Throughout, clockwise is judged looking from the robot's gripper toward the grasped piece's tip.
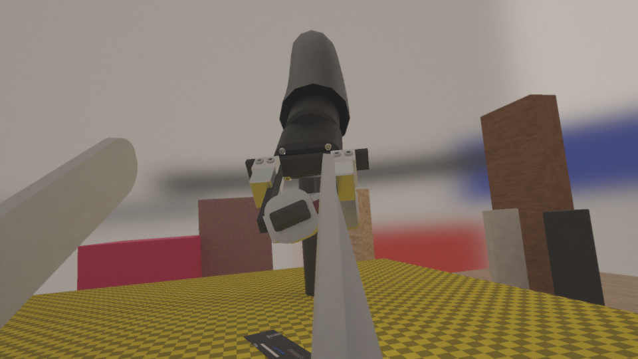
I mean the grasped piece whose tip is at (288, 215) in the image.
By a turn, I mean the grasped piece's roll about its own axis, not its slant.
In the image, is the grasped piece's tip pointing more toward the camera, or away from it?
Toward
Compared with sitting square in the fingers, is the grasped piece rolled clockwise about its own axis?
Yes
